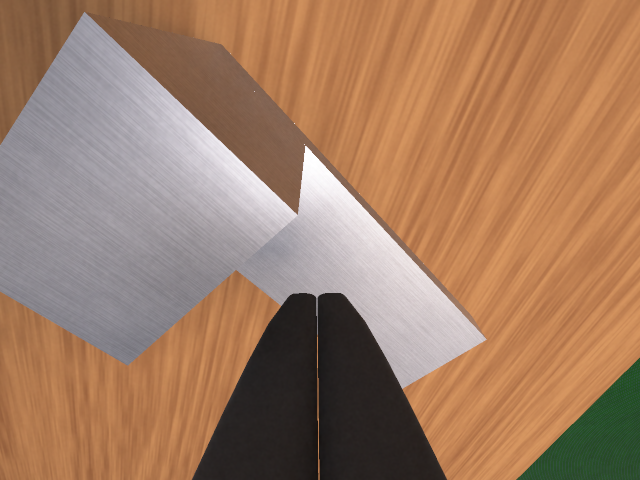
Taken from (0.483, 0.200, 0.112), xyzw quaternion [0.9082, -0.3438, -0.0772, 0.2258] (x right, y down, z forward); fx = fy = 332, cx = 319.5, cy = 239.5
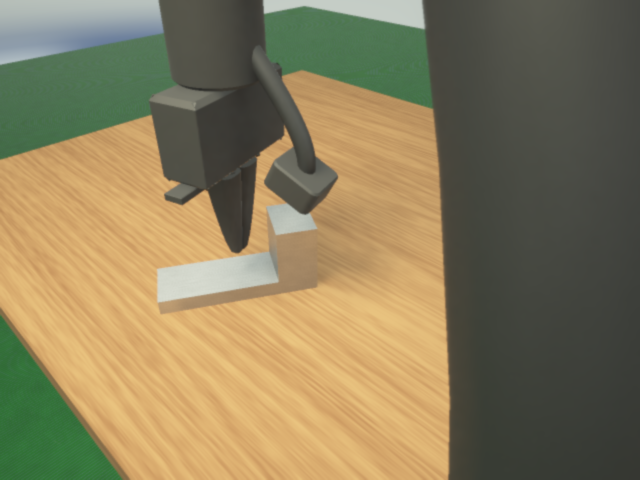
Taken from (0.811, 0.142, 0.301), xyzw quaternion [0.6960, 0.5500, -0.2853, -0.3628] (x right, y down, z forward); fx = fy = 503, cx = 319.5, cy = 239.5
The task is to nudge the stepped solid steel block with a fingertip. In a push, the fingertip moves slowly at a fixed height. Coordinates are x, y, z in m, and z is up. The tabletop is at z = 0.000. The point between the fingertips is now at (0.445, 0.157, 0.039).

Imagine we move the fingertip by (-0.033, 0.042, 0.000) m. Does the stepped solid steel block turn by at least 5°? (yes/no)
yes

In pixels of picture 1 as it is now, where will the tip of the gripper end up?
(113, 274)

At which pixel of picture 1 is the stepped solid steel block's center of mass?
(269, 229)
